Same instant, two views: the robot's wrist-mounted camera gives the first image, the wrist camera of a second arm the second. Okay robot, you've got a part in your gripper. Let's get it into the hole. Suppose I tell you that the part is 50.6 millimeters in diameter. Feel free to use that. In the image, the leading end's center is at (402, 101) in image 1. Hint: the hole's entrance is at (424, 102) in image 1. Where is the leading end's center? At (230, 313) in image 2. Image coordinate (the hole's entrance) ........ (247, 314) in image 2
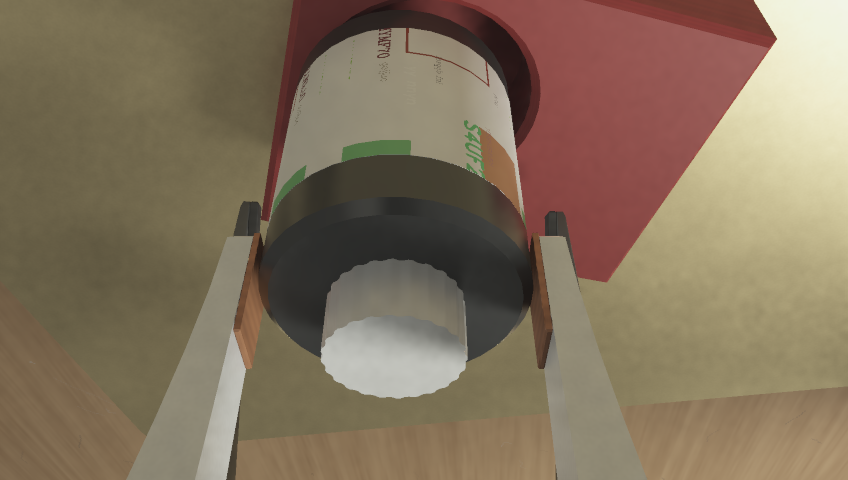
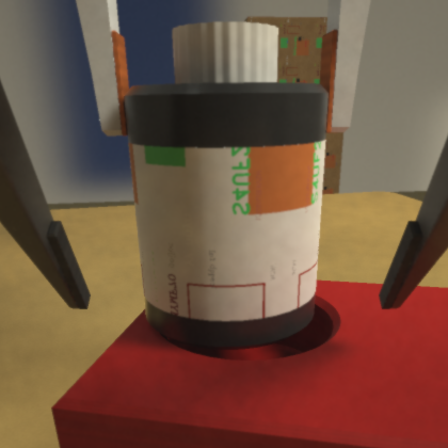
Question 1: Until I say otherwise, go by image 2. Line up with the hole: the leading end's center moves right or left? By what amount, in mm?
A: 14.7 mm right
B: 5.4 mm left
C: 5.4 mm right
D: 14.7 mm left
C
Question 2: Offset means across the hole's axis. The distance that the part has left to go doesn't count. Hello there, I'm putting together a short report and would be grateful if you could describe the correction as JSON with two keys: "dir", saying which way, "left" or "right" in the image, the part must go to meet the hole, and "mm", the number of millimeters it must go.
{"dir": "right", "mm": 5.4}
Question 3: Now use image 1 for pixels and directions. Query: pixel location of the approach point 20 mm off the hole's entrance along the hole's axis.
(424, 155)
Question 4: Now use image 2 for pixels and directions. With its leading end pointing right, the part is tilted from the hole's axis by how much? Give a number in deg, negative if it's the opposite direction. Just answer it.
0
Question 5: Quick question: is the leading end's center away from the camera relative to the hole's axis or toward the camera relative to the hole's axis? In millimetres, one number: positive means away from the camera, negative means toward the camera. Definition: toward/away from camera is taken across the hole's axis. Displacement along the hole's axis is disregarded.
+0.3
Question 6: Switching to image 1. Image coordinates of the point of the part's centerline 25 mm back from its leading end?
(400, 169)
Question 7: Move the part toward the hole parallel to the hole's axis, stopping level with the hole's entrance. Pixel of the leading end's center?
(402, 100)
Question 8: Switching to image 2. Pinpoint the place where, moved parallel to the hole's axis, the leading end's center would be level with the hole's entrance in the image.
(230, 314)
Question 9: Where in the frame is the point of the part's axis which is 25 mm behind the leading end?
(228, 232)
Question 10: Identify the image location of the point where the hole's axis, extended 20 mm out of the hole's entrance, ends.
(247, 251)
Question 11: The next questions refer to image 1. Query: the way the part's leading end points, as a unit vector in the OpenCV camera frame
[0.00, -0.73, 0.68]
